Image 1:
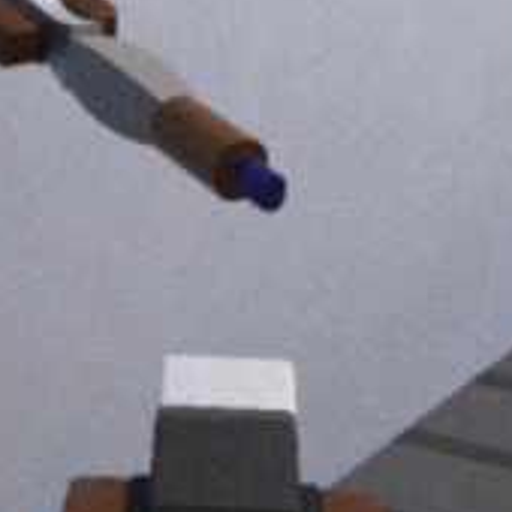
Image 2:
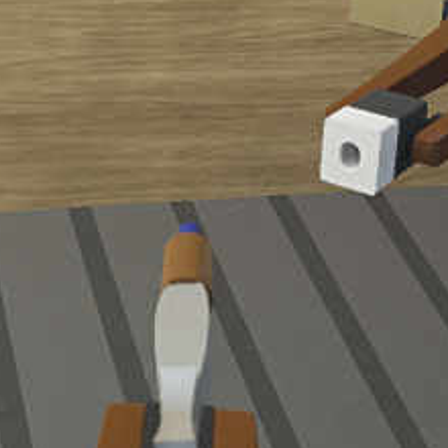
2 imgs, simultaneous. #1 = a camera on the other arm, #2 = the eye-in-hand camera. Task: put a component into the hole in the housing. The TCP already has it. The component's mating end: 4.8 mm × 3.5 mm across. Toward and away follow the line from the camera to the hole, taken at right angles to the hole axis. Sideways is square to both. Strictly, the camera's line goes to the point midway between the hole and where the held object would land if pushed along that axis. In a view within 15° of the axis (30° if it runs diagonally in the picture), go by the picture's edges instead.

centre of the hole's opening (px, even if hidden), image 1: (224, 423)

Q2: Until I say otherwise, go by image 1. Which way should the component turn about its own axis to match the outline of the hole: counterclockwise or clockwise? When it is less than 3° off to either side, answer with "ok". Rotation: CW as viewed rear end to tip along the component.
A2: clockwise
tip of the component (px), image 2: (189, 234)
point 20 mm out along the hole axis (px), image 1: (226, 313)
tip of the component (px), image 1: (274, 194)
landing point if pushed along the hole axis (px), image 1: (282, 424)
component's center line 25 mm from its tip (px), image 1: (165, 116)
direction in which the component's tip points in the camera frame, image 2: [0.05, -0.28, 0.96]

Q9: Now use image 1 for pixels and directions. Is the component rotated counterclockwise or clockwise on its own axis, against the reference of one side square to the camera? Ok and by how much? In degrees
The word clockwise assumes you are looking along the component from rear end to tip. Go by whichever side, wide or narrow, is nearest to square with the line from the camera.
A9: 33° clockwise
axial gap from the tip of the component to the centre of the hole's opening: 47.9 mm
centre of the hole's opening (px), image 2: (349, 156)
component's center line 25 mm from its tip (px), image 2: (185, 311)

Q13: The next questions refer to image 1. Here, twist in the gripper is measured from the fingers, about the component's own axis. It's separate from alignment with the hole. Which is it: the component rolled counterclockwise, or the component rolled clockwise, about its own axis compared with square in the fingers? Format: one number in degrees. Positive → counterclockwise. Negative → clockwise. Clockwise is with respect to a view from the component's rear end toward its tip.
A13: 7

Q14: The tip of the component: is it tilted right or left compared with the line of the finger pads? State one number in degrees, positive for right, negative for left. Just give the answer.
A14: 0
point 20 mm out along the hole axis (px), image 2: (299, 189)

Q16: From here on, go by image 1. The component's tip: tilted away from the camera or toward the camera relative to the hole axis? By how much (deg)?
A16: 3° away

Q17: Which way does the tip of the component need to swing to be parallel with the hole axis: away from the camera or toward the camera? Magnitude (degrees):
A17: 3° toward

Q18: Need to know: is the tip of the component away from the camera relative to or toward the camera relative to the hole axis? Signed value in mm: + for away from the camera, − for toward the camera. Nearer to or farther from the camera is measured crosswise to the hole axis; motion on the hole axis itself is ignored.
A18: 0.1
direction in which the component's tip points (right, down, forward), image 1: [0.52, 0.26, -0.81]

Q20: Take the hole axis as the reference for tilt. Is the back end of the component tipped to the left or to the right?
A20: left

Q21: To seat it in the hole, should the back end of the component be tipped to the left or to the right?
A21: right
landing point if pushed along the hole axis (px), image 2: (325, 148)

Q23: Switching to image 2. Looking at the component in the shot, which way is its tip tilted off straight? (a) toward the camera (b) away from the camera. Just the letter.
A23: b
